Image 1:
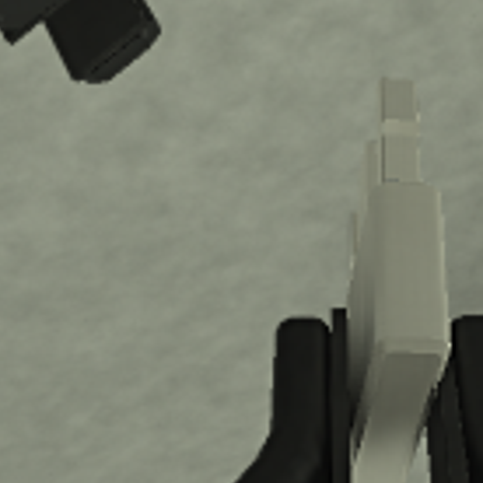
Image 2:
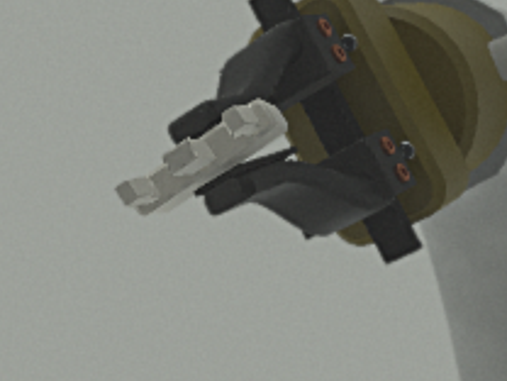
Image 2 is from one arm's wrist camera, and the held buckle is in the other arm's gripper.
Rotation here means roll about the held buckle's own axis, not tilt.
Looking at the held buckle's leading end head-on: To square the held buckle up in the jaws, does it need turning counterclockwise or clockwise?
clockwise

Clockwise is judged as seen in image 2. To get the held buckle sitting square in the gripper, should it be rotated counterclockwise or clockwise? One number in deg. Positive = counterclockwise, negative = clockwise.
-6

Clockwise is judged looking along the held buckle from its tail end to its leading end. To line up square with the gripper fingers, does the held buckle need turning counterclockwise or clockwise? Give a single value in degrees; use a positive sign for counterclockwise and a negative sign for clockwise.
6
